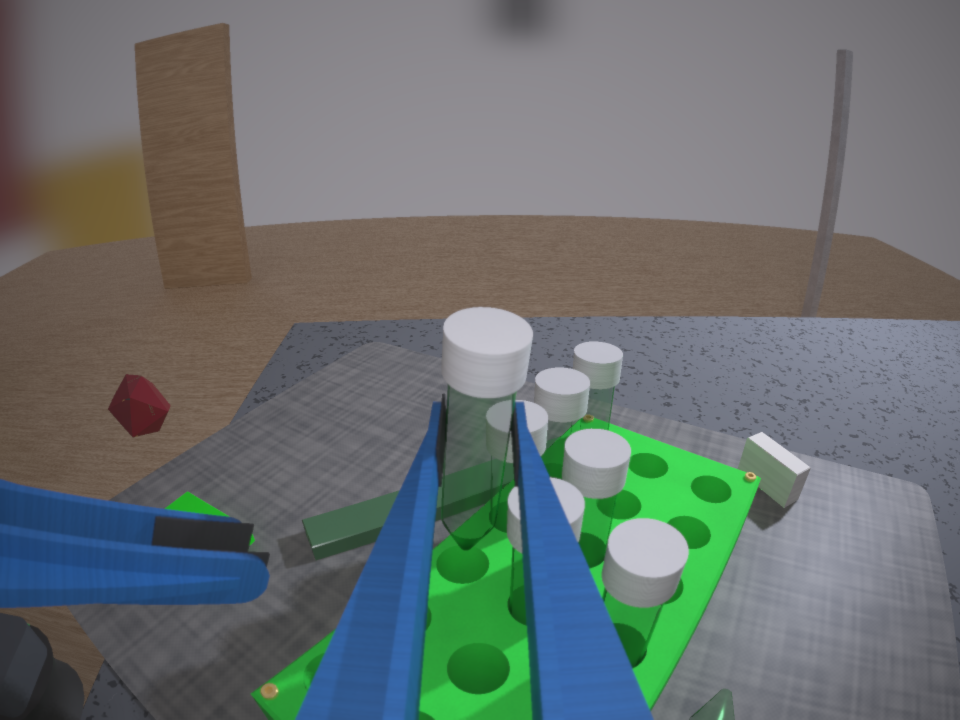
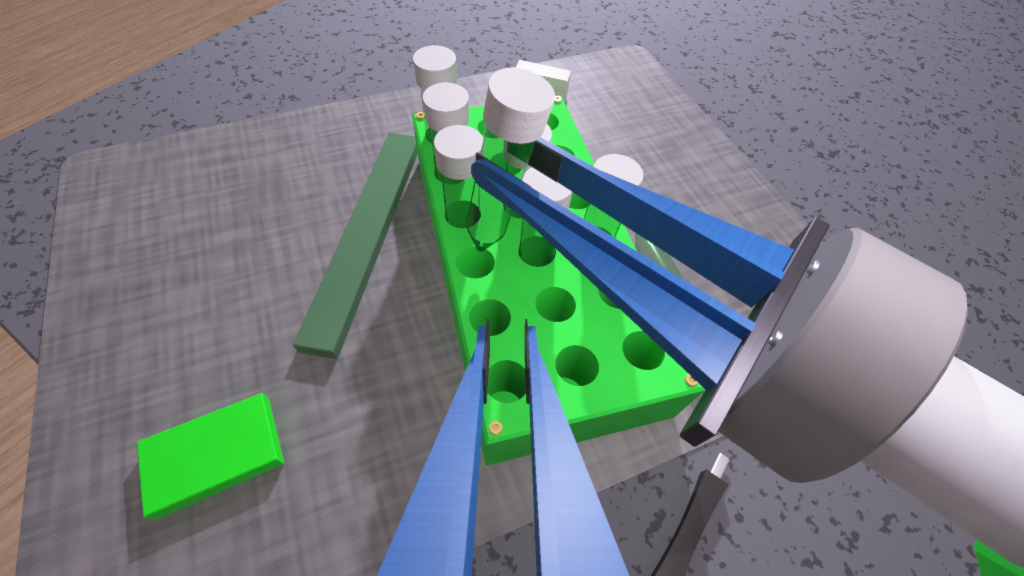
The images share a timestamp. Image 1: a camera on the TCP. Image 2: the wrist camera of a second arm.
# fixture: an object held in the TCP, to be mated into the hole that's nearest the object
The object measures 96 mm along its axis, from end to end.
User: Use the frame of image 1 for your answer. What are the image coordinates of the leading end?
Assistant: (465,545)
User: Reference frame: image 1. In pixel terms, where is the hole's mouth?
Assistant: (462,563)
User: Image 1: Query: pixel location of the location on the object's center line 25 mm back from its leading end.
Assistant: (470,504)
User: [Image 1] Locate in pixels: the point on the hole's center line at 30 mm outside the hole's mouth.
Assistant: (460,510)
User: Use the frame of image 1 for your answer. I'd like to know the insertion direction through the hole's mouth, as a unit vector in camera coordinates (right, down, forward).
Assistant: [0.00, 0.89, 0.45]
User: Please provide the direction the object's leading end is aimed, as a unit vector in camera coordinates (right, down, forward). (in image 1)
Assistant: [-0.08, 0.82, 0.56]
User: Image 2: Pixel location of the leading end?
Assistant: (480,247)
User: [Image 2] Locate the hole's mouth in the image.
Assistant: (475,262)
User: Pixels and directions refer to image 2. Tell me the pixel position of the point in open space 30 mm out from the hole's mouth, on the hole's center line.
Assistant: (474,226)
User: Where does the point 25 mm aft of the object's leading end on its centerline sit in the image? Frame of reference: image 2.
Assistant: (488,217)
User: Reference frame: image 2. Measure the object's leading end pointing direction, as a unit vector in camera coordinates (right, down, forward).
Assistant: [-0.21, 0.51, 0.83]
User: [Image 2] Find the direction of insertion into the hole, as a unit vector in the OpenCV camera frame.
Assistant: [-0.05, 0.53, 0.84]
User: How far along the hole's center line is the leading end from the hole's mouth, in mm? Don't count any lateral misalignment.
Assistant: 14 mm
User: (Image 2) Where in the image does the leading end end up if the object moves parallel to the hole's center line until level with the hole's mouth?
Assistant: (480,262)
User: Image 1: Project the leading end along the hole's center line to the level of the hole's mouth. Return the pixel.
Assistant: (466,568)
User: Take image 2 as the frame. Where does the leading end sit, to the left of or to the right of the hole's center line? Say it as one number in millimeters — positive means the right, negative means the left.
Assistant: 3
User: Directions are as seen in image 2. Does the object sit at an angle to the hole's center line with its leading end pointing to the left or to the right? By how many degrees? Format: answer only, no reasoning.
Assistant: 9° left
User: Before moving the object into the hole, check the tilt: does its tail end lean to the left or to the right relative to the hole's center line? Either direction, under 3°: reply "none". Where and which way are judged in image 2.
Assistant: Right
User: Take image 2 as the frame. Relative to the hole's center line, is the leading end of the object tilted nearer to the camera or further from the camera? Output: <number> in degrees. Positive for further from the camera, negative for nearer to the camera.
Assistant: 1
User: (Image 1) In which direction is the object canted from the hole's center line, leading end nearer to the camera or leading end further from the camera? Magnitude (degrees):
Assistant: 8° further
